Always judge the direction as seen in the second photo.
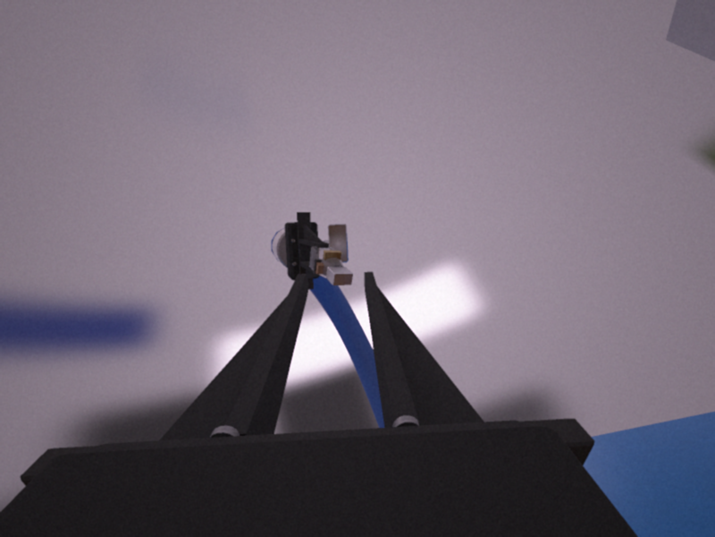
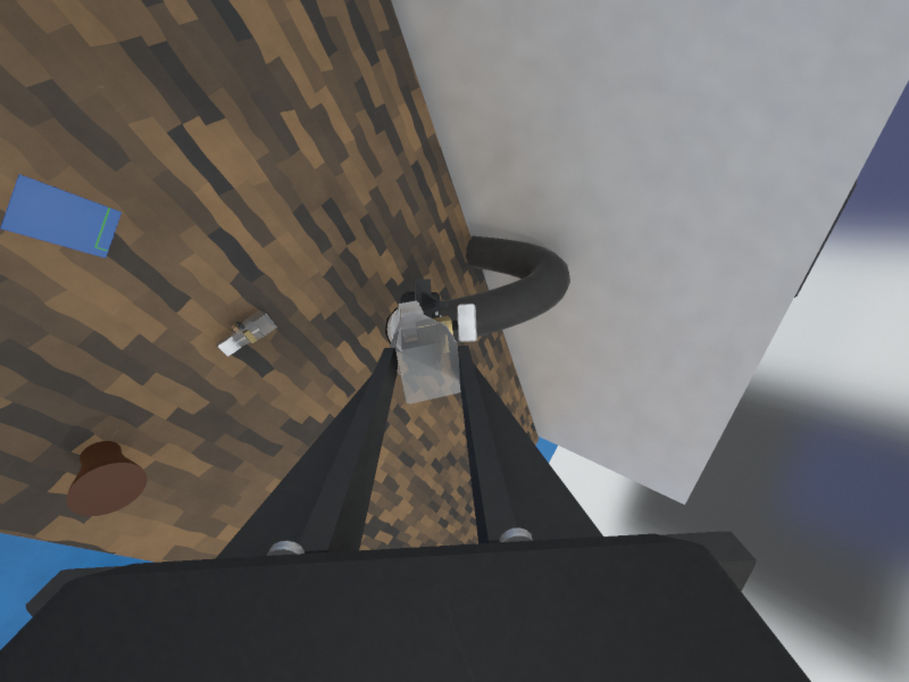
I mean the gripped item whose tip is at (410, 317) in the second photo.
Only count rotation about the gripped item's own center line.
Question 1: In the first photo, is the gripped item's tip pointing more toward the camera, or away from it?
toward
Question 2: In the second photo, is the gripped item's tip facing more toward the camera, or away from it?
away
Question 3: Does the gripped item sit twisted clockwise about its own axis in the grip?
no
